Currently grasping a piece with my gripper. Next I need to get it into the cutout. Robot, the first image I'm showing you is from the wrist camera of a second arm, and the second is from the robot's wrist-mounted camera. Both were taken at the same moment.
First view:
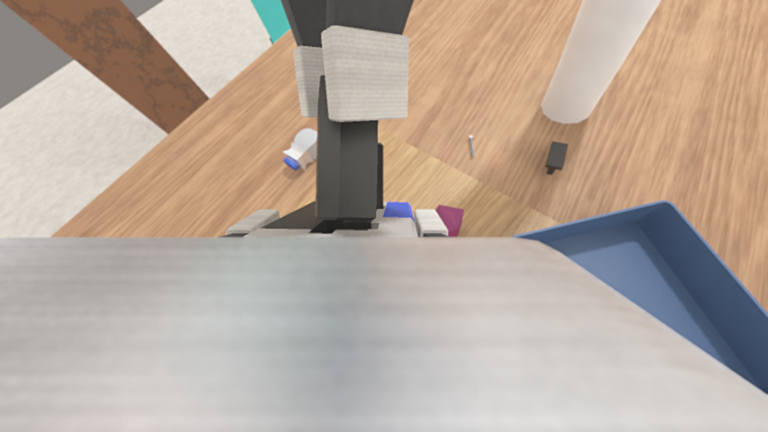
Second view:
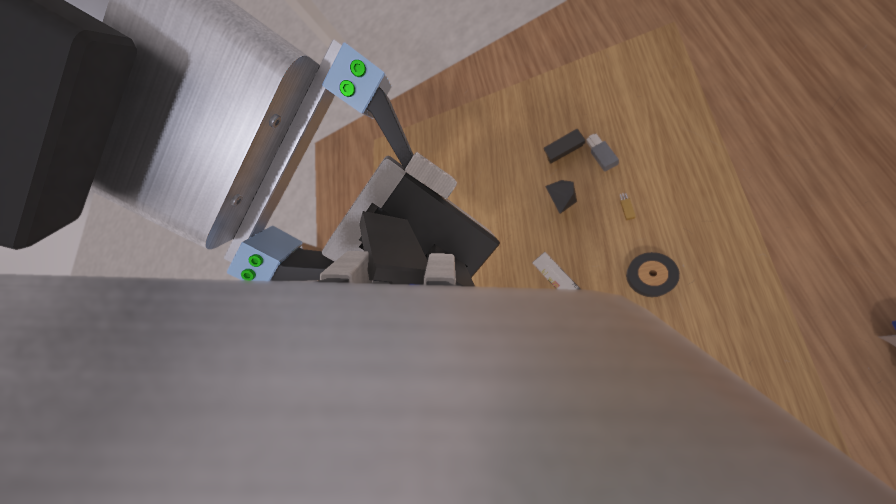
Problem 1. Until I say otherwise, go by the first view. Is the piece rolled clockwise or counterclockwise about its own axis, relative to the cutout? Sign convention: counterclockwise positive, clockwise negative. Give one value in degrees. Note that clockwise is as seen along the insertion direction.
+20
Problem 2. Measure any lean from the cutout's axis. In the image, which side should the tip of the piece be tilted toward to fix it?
Right
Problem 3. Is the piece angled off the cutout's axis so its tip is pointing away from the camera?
No
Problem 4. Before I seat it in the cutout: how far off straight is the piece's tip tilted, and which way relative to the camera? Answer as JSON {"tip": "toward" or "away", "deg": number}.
{"tip": "toward", "deg": 12}
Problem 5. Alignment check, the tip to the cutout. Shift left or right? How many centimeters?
Right, 0.08 cm
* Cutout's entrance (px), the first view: (348, 225)
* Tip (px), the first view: (345, 219)
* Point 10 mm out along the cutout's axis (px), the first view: (347, 196)
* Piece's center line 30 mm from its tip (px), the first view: (347, 130)
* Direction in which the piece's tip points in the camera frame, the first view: [-0.02, 1.00, 0.00]
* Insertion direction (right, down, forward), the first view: [0.00, 0.98, 0.21]
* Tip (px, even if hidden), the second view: (379, 234)
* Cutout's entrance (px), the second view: (379, 234)
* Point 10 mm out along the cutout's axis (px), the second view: (378, 242)
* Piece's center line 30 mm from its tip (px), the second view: (390, 271)
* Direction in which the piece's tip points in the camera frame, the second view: [-0.32, -0.49, 0.81]
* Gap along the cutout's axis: 0.20 cm
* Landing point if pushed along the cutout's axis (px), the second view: (380, 232)
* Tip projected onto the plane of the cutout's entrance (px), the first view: (345, 225)
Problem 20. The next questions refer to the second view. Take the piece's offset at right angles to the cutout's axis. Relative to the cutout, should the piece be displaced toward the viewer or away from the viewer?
Away from the viewer
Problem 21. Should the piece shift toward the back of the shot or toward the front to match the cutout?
Toward the back
